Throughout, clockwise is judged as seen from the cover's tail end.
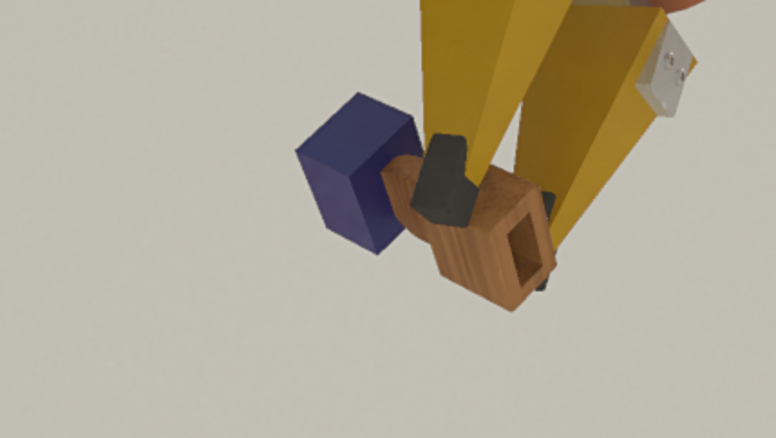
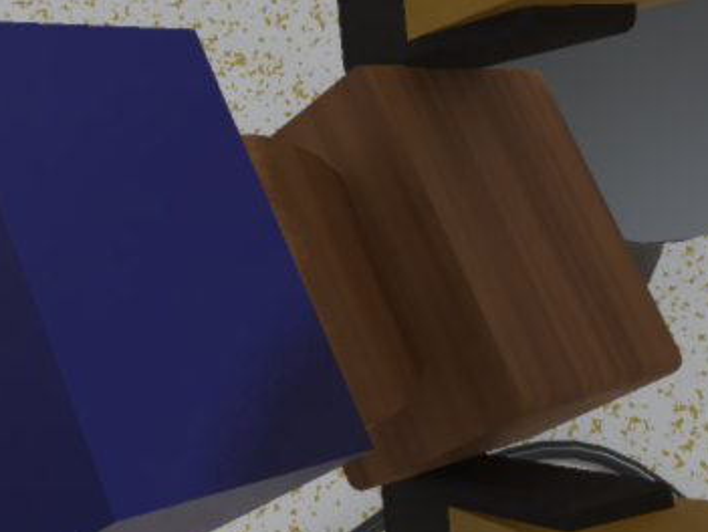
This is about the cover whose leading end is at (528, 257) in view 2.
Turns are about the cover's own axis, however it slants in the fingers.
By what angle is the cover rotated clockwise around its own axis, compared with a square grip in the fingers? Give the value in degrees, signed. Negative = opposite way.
-24
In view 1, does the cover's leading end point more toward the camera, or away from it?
toward
